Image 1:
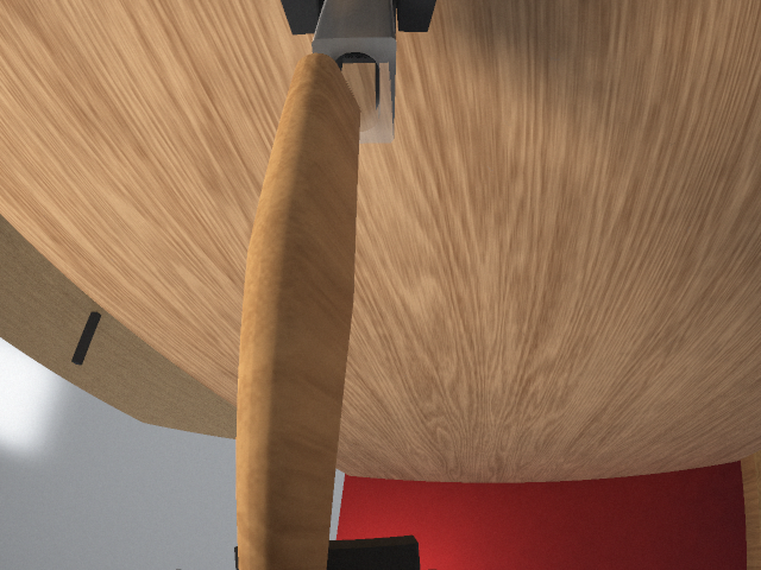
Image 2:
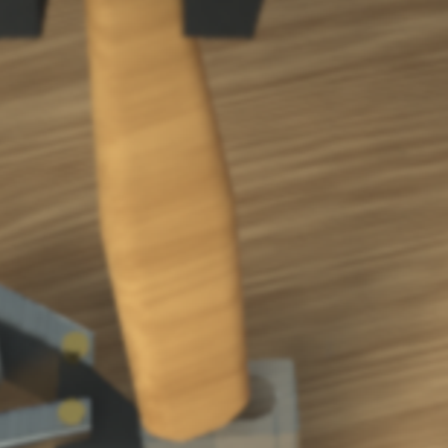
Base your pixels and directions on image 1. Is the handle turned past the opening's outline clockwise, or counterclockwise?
counterclockwise
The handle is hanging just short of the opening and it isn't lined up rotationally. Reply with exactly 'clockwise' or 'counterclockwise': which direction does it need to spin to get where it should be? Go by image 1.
clockwise
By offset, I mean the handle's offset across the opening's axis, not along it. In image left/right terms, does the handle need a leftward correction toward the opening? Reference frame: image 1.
No
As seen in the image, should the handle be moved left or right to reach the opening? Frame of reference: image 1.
Right
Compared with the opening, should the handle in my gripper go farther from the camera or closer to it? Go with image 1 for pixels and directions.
It should go farther from the camera.
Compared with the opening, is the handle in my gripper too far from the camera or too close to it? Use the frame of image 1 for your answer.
It's too close to the camera.
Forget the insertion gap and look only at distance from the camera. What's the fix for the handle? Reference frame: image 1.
Move it away from the camera.
